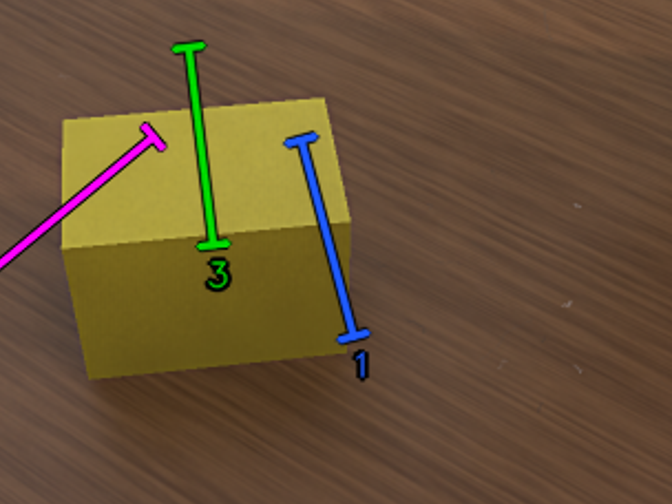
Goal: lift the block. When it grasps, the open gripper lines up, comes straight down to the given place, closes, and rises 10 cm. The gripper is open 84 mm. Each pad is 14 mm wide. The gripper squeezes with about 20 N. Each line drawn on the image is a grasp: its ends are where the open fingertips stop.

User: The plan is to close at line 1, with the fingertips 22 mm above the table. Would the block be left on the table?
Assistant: No
